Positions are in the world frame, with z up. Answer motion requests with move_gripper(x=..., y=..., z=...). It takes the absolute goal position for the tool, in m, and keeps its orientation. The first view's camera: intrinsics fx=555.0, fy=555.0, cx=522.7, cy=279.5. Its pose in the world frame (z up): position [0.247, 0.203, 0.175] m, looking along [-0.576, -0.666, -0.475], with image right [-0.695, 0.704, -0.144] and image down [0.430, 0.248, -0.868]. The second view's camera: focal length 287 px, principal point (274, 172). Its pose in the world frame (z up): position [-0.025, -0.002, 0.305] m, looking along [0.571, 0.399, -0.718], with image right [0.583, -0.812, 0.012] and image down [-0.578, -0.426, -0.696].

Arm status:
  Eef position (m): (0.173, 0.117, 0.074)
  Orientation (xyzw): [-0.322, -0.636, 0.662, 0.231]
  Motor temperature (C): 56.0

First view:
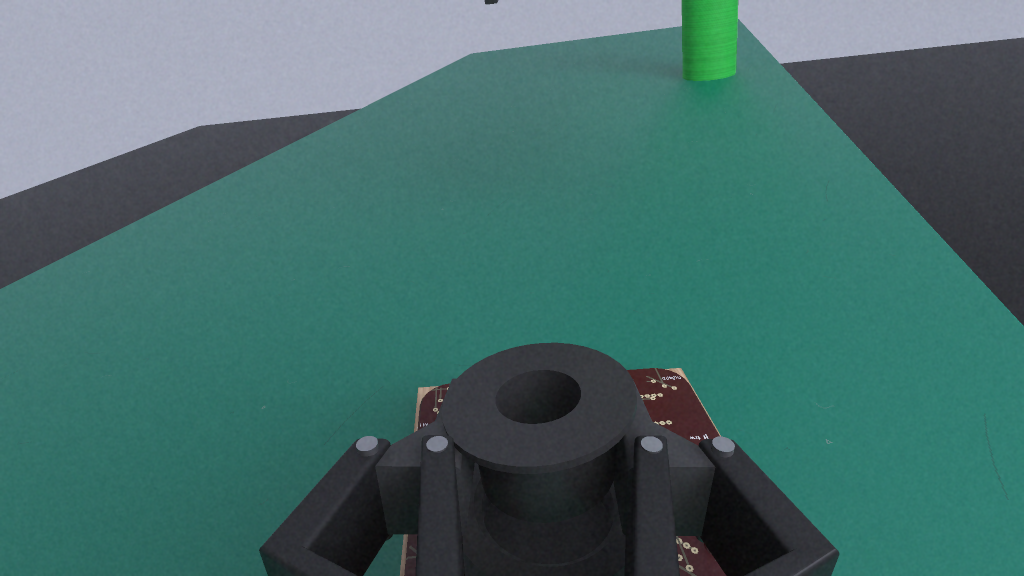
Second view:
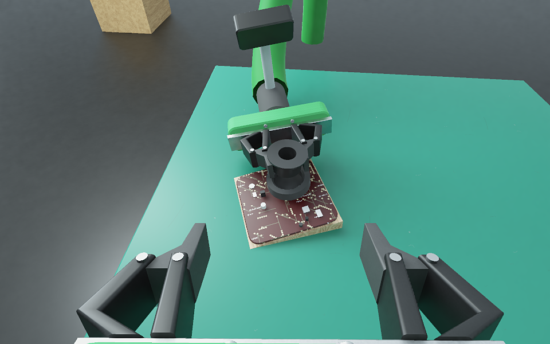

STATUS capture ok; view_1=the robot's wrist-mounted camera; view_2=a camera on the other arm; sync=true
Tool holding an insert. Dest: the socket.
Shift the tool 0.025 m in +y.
move_gripper(x=0.173, y=0.142, z=0.074)
